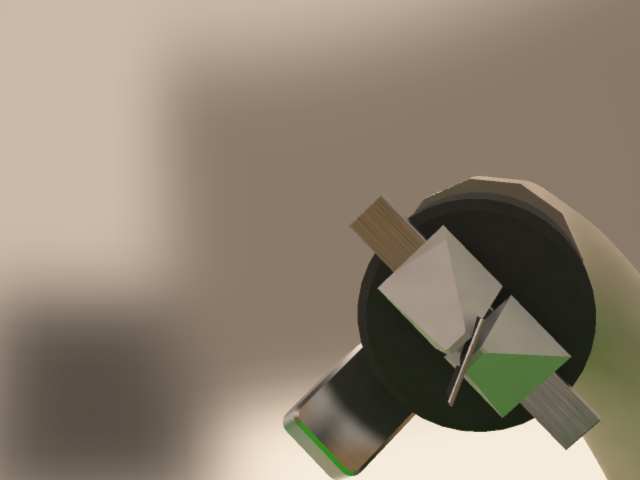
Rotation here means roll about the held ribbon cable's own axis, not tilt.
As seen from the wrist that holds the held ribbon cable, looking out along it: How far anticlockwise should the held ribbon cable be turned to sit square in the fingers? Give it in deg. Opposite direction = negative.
25
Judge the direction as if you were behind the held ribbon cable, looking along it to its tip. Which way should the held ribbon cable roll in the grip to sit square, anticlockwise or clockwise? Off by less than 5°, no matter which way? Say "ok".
Anticlockwise
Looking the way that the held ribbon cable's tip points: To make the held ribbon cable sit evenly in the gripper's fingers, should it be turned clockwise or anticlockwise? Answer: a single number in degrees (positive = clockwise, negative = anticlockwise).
-25
